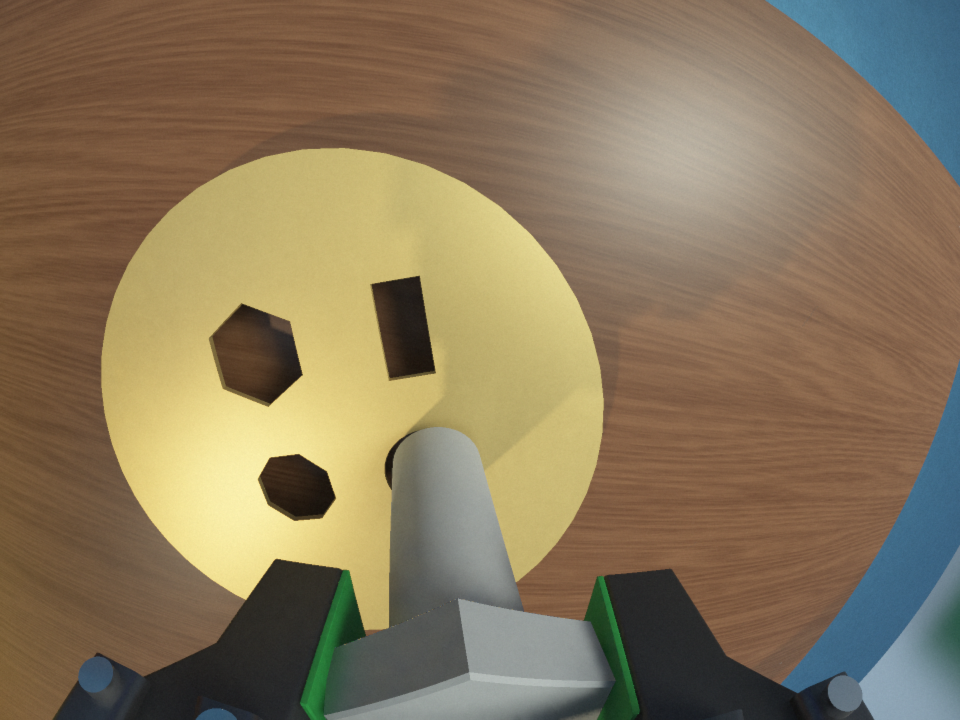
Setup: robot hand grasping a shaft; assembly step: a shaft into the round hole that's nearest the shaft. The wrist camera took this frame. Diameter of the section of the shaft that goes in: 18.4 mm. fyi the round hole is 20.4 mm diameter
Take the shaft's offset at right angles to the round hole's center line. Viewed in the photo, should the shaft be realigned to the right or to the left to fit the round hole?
Left
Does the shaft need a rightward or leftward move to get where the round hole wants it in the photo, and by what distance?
Leftward, 1 mm
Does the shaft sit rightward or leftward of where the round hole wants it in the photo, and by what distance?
Rightward, 1 mm
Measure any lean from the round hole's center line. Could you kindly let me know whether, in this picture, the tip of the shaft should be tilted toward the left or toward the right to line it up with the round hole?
The tip should be tilted toward the right.
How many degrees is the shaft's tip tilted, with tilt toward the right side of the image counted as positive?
-2°
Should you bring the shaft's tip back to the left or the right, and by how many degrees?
The right, 2°
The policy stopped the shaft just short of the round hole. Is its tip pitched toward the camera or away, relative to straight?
Its tip is pitched toward the camera.
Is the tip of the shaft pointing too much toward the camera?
Yes
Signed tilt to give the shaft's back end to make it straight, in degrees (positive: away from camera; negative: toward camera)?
-4°
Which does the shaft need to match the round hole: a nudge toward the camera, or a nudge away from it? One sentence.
It needs a nudge away from the camera.
